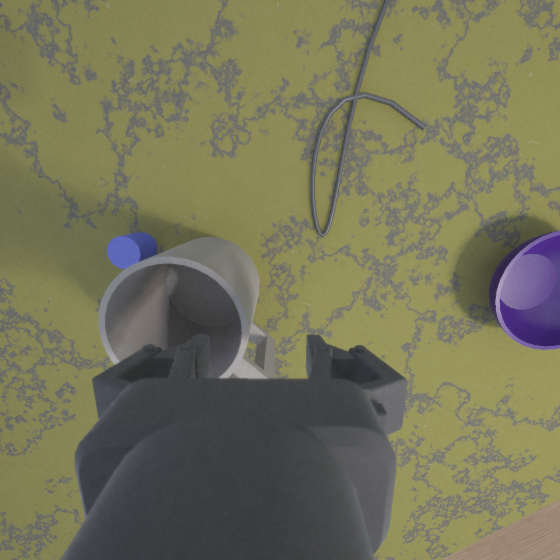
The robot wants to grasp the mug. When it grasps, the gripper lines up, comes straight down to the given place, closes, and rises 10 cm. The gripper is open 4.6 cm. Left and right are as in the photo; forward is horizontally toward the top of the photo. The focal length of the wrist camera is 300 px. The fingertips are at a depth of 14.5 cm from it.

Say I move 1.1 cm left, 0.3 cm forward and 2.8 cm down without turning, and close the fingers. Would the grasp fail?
No.

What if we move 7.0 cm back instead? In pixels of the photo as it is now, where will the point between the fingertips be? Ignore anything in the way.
[260, 469]
